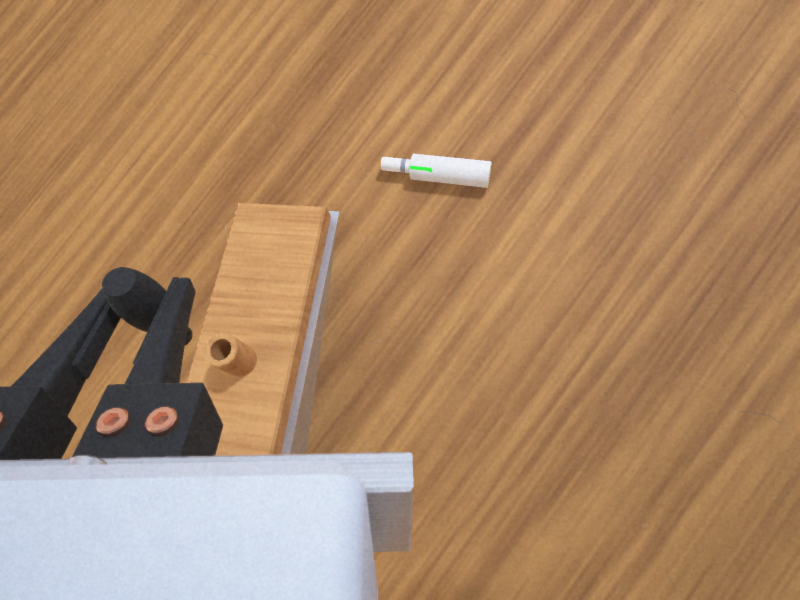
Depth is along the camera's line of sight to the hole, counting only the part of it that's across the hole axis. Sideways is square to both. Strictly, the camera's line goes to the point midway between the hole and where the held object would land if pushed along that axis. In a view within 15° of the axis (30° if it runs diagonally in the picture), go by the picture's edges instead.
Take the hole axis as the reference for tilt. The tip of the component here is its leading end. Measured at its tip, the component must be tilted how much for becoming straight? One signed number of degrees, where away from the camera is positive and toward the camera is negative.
-6°
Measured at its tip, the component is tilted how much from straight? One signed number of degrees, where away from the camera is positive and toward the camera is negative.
+6°
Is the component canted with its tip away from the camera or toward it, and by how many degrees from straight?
Tip away from the camera, 6°
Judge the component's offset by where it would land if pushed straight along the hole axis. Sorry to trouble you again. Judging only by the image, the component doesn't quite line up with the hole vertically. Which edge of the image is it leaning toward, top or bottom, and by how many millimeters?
Bottom, 2.0 mm
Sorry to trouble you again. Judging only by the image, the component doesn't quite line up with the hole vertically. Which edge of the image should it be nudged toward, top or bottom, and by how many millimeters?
Top, 2.0 mm
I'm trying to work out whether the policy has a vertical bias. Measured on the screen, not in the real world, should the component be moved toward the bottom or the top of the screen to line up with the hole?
Top
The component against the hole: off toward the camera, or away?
toward the camera
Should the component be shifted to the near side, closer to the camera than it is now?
No
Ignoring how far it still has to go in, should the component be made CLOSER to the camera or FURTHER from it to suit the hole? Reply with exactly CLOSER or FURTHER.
FURTHER
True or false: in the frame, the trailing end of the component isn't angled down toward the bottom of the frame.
True
